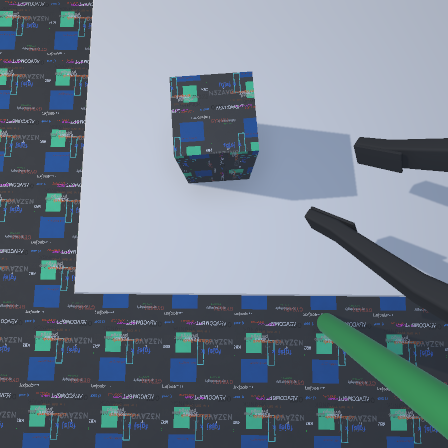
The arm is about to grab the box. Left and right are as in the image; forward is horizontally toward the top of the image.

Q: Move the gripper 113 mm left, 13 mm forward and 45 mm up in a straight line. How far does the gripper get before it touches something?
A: All the way
